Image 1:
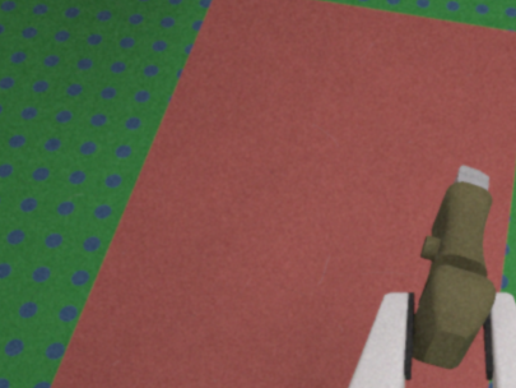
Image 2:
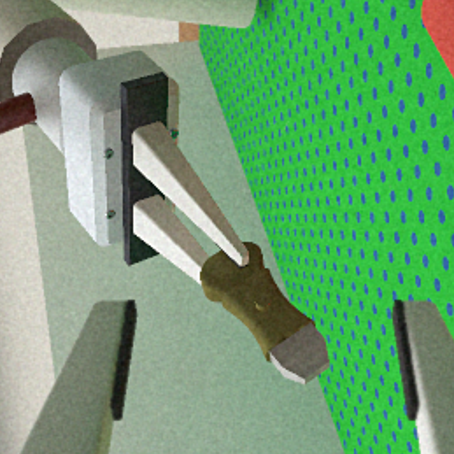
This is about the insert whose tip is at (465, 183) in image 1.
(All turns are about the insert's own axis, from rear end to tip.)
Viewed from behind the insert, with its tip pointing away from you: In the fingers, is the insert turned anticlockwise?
No
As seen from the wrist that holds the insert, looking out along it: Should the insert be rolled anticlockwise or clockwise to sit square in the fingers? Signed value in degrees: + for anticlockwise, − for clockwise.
+18
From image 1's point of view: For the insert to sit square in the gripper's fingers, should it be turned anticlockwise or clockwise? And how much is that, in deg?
18 degrees anticlockwise
